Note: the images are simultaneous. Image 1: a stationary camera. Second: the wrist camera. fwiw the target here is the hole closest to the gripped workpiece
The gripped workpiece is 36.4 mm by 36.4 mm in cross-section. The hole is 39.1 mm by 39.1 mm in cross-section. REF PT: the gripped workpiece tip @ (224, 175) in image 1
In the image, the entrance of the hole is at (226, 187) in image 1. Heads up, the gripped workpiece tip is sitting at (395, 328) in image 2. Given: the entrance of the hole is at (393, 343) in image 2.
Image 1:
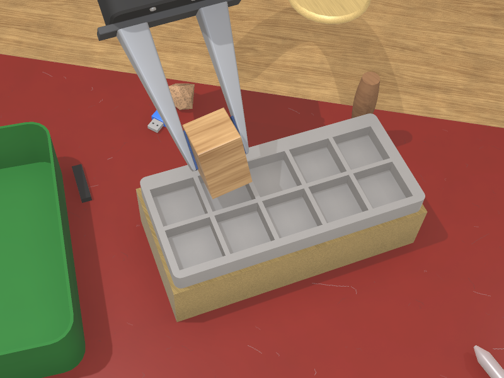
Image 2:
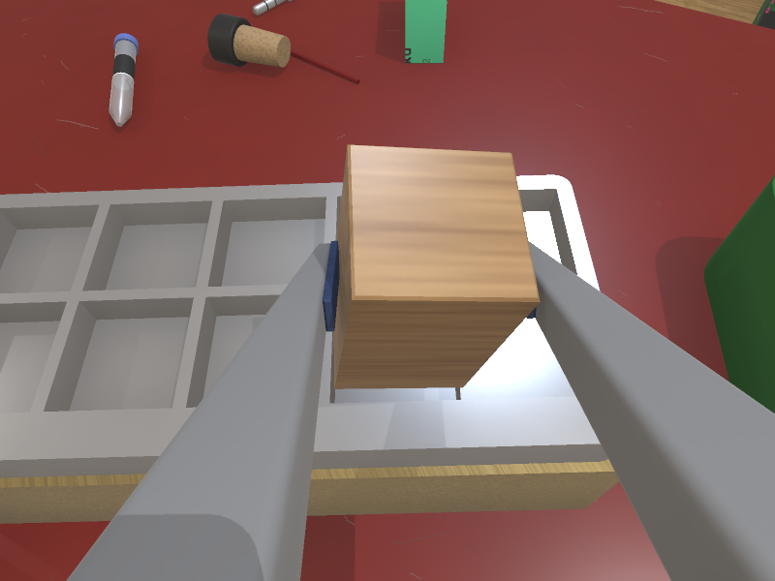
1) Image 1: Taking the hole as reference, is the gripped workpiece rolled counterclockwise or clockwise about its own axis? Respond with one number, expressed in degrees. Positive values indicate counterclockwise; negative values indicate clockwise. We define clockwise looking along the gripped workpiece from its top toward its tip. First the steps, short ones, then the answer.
Across its tip, its midline runs from (205, 184) to (243, 167)
Matched to the hole, that would run from (205, 183) to (243, 168)
So it's rolled about 2° counterclockwise
So: 2

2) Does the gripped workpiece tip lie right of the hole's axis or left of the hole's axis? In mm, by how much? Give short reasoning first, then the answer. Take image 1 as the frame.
Tip at (224, 175), hole at (226, 187)
Gap along the axis ≈ 13.9 mm
Pushed straight in, it lands at (224, 185)
Its miss has a component of 1.9 px left
Scale that way ≈ 1.16 px/mm
Offset = 1.9 / 1.16 = 1.6 mm
So: Left, 1.6 mm

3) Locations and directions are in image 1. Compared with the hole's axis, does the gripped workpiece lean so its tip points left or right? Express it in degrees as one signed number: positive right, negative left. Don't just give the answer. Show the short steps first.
Tip at (224, 175)
50 mm back along its center line: (213, 137)
If it were straight, that would be at (225, 139)
The difference has a component of 12.2 px left
At about 1.26 px/mm, that's 12.2 / 1.26 = 9.7 mm
Its top leans asin(9.7 / 50) = 11° that way, so its tip points right
So: 11

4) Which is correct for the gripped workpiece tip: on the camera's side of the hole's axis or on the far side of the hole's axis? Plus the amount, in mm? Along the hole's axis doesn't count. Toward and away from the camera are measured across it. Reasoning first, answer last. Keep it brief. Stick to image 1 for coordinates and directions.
Image 1: tip at (224, 175), hole at (226, 187)
Image 2: tip at (395, 328), hole at (393, 343)
Let g be the gap along the axis, d the offset away from image 1's camera, and s the offset to the right in image 1
s ≈ -1.7 mm
In image 1 it looks 9.6 mm out along the axis: 0.57 g + 0.83 d = 9.6
In image 2 it looks 4.2 mm out along the axis: 0.46 g - 0.83 d + 0.32 s = 4.2
Solving: g = 13.9 mm, d = 2.0 mm
So: Far side, 2.0 mm

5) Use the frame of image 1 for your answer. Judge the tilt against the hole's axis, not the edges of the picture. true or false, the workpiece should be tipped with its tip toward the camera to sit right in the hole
false

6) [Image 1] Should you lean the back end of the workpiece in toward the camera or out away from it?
toward

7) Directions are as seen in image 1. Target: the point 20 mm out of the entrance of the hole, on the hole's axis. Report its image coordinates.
(226, 173)

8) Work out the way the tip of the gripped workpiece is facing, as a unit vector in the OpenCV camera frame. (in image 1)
[0.15, 0.59, 0.79]

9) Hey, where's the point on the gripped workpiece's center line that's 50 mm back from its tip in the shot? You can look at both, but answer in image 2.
(430, 240)

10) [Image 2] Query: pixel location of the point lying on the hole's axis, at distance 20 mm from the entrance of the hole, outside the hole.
(392, 310)

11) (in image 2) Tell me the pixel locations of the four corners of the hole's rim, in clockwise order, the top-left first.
(333, 292), (450, 289), (461, 399), (329, 403)

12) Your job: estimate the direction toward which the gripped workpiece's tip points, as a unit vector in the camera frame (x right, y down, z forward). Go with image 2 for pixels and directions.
[-0.13, 0.44, 0.89]

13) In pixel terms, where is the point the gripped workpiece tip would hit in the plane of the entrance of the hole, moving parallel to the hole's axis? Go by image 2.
(396, 350)

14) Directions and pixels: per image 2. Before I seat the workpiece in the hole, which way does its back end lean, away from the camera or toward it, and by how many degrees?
Toward the camera, by 7 degrees.

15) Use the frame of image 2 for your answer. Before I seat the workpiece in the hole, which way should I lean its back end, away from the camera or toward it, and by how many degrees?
Away from the camera, by 7 degrees.
